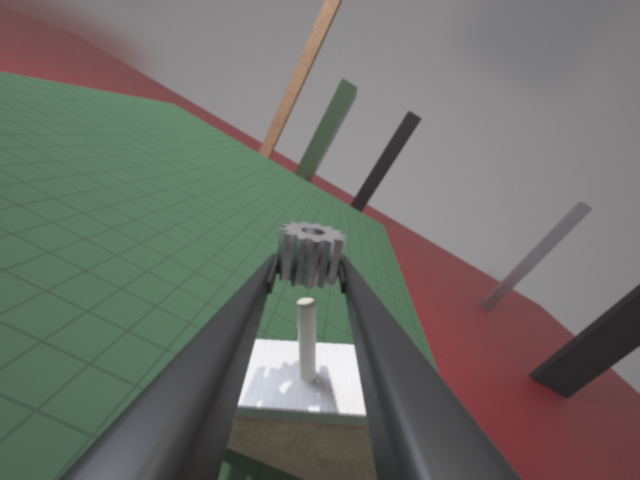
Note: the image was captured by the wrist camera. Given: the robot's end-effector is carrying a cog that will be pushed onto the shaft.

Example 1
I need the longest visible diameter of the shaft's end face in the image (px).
19 px
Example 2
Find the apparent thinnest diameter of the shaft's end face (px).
11 px
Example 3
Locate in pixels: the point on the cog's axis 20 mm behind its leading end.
(312, 236)
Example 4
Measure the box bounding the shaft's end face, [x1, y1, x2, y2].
[297, 297, 316, 309]
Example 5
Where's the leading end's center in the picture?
(306, 273)
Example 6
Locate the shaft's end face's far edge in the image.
(306, 297)
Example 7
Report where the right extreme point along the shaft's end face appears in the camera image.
(316, 303)
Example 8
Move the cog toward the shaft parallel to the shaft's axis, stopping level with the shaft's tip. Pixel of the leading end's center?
(306, 293)
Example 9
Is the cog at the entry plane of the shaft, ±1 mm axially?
No
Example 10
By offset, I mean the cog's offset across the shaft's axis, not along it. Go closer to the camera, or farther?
Closer.
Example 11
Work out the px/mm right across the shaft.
2.0
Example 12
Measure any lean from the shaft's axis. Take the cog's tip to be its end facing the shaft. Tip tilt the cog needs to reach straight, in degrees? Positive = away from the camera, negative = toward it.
+4°
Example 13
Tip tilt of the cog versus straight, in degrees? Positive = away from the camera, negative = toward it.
-4°
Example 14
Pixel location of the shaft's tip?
(306, 303)
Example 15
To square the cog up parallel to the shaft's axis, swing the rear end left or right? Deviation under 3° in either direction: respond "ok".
Left
